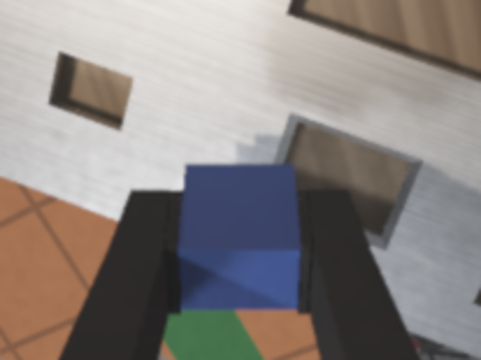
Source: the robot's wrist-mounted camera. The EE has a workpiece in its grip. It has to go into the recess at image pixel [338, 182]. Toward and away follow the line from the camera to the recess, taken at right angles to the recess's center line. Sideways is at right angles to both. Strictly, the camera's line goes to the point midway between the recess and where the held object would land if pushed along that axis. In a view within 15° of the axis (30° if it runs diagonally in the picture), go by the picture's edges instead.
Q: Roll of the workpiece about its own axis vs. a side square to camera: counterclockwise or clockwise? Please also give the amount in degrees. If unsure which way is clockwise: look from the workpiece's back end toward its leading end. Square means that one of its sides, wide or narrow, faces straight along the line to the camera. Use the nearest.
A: 0°
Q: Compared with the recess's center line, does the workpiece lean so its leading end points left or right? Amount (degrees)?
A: Left, 17°
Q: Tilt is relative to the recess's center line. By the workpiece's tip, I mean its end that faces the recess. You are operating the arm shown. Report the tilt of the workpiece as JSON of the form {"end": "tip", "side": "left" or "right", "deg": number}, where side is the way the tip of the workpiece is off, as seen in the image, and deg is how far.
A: {"end": "tip", "side": "left", "deg": 17}
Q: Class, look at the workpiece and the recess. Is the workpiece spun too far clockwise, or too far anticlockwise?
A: anticlockwise
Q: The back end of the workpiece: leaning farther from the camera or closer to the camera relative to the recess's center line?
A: Farther
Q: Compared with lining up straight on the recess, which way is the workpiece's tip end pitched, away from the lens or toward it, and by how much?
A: Toward the lens, 6°
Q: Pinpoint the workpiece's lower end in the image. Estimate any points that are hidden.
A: (239, 192)
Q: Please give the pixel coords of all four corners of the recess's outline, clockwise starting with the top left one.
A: (296, 123), (411, 165), (380, 240), (270, 199)
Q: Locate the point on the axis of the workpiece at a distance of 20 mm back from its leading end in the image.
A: (239, 265)
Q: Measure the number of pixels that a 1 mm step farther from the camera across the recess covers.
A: 4.8
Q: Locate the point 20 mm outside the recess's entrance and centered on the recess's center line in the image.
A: (322, 225)
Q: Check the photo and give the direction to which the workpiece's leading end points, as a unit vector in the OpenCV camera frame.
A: [0.00, -0.59, 0.81]
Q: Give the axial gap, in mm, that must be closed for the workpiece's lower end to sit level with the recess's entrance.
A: 20 mm
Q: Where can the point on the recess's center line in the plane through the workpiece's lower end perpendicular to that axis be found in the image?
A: (322, 225)
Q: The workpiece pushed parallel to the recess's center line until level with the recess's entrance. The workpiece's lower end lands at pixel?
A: (264, 153)
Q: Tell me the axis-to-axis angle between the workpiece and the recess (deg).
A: 19°
